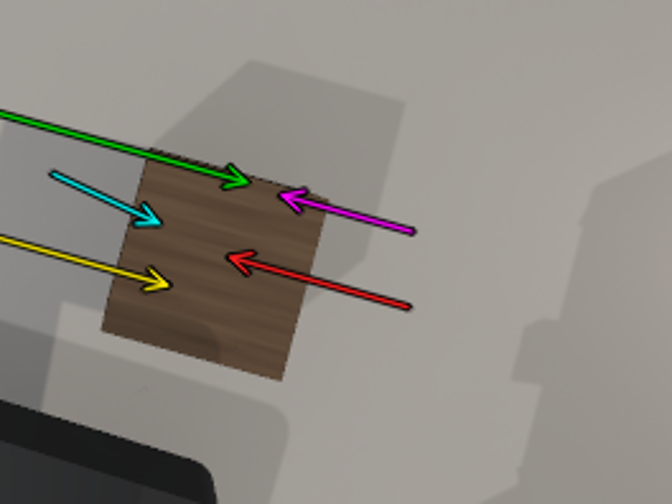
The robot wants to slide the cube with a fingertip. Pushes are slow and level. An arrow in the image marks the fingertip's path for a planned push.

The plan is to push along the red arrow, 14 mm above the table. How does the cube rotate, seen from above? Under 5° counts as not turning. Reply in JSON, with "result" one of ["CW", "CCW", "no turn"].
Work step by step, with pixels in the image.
The push goes from (408, 307) to (230, 257).
In the image, it goes mostly left.
The center of mass is at (209, 253).
The push's line passes through the center of mass.
Pushing left, through the center of mass, slides it with almost no turn.
Answer: {"result": "no turn"}
